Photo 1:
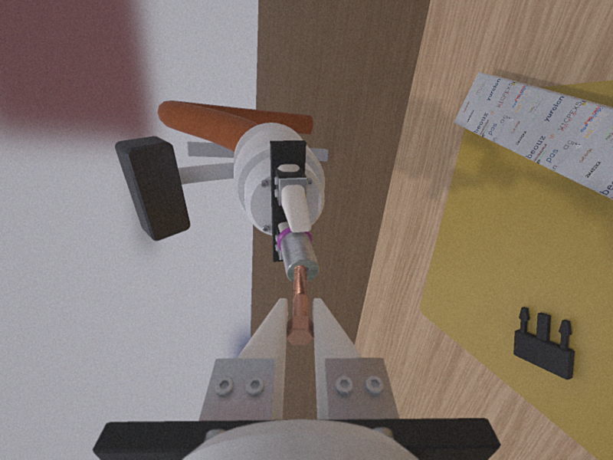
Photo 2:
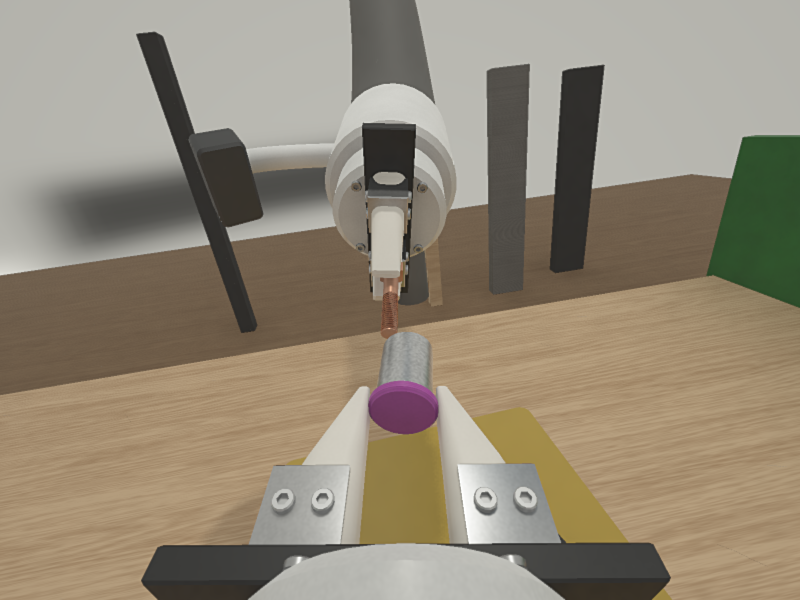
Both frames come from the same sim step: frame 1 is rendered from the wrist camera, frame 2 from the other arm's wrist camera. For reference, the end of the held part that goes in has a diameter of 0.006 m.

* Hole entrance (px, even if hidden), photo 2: (407, 350)
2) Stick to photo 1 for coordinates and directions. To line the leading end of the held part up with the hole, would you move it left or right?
Right
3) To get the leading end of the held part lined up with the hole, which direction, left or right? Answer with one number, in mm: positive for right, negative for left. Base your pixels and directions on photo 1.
1
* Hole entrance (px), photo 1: (303, 271)
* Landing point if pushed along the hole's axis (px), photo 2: (387, 343)
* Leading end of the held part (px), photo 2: (389, 334)
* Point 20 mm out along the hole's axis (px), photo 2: (410, 315)
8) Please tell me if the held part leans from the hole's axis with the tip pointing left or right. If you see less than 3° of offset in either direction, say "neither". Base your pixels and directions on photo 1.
Right
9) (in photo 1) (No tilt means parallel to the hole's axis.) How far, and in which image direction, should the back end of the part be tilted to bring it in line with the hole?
10° to the right
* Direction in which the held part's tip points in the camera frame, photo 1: [-0.02, -0.54, 0.84]
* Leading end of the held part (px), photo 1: (300, 269)
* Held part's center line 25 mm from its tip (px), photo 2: (390, 285)
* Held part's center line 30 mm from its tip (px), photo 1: (300, 323)
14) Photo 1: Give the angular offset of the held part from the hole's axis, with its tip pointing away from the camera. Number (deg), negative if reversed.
6
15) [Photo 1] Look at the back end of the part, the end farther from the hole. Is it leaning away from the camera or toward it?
Toward it
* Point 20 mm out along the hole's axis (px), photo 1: (312, 304)
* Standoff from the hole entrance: 5 mm
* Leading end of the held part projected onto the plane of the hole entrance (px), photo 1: (298, 262)
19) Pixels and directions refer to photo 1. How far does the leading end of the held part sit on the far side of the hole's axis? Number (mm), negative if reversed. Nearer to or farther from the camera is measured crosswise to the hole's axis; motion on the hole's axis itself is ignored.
-7
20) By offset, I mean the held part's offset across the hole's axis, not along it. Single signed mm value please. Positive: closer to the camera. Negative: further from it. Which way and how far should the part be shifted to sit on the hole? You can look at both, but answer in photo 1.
-7
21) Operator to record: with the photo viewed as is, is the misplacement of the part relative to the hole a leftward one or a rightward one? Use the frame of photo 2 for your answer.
Leftward
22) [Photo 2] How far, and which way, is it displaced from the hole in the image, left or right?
7 mm left
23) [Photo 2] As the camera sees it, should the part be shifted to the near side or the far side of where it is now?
the far side
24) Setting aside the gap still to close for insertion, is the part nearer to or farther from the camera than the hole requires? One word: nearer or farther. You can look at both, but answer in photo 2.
nearer
